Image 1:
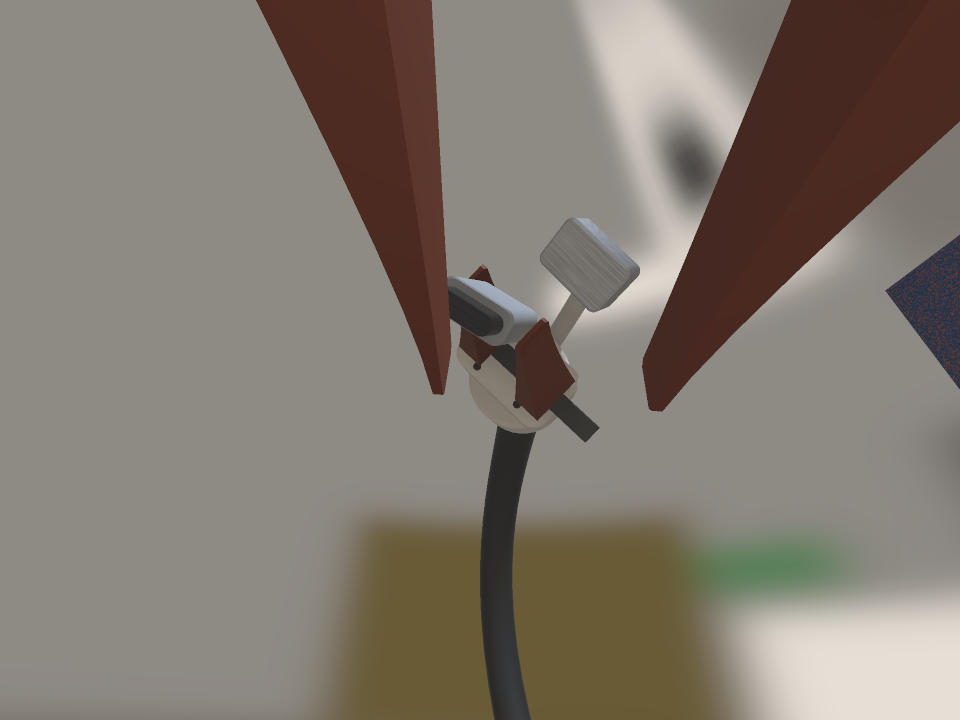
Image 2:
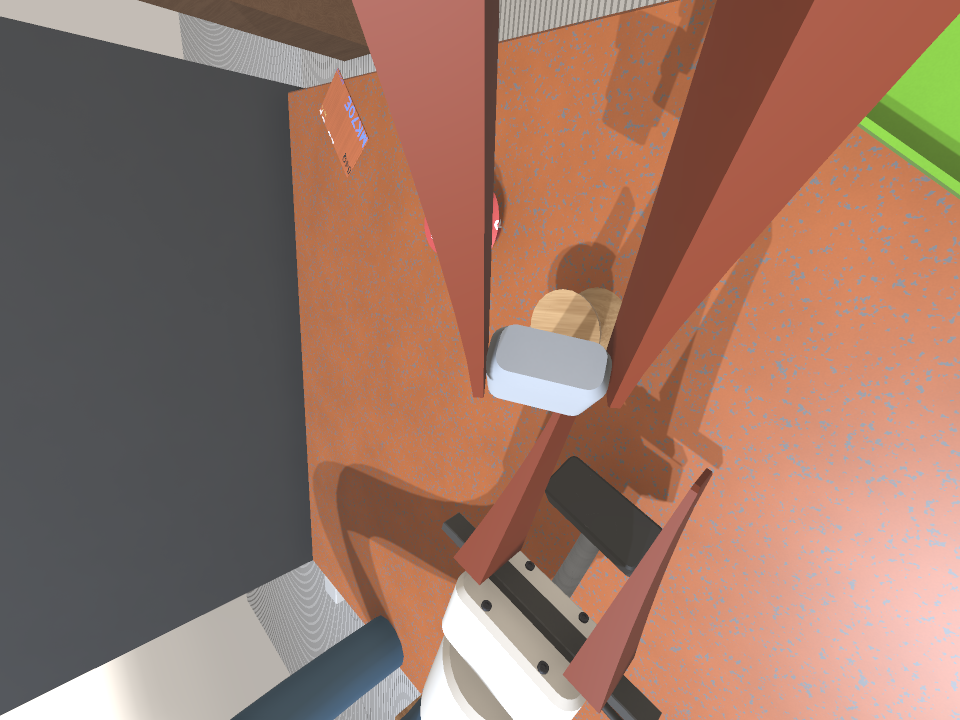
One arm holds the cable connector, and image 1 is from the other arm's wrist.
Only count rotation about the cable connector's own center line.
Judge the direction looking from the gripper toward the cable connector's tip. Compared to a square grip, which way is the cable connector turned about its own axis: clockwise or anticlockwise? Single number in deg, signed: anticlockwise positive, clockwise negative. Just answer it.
-10

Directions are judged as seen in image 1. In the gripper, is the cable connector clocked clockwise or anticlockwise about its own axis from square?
anticlockwise

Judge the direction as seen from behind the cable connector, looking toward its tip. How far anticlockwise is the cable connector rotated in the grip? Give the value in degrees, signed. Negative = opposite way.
-10

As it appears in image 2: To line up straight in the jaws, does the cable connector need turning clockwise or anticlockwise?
anticlockwise
